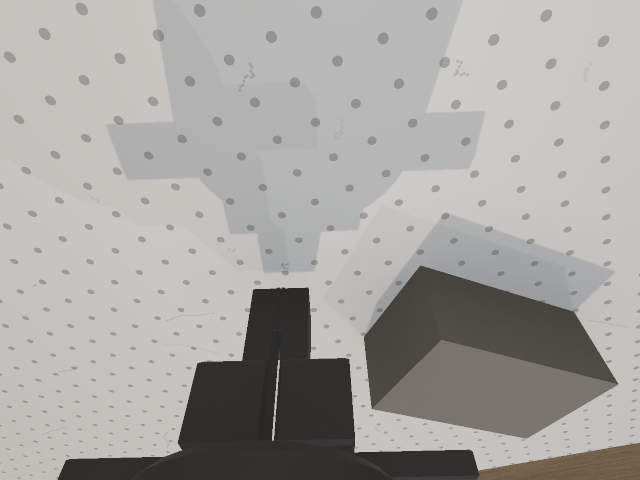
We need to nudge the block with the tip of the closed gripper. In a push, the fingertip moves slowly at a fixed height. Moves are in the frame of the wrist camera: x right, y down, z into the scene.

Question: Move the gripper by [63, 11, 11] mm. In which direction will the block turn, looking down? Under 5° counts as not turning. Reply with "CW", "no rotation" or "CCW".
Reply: CW
